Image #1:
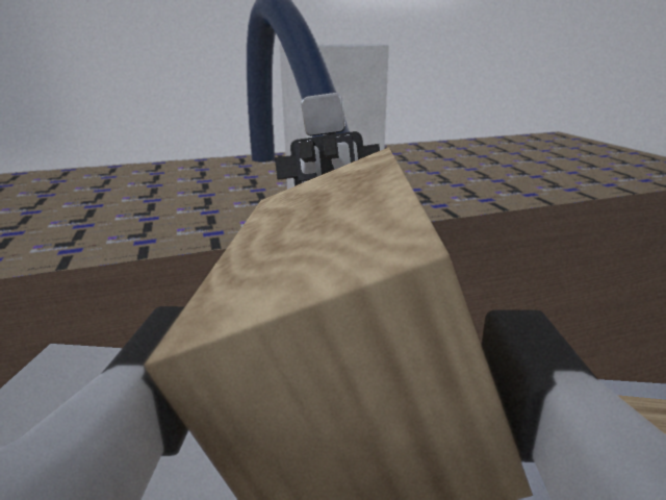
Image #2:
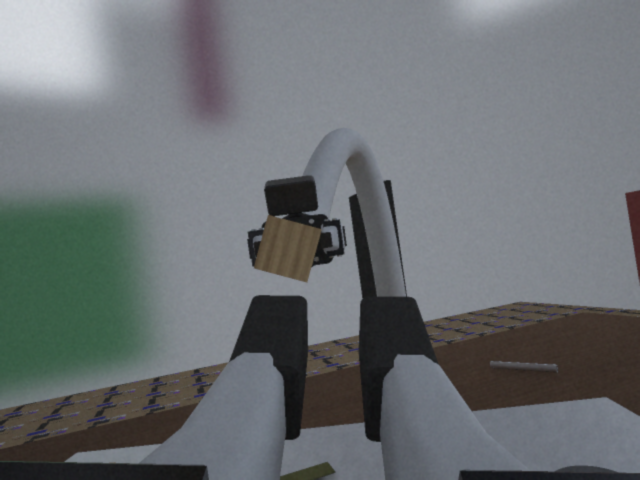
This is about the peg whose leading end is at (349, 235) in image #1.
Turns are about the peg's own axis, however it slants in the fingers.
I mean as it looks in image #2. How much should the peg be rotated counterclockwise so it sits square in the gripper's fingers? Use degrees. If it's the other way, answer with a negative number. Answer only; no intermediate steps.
23
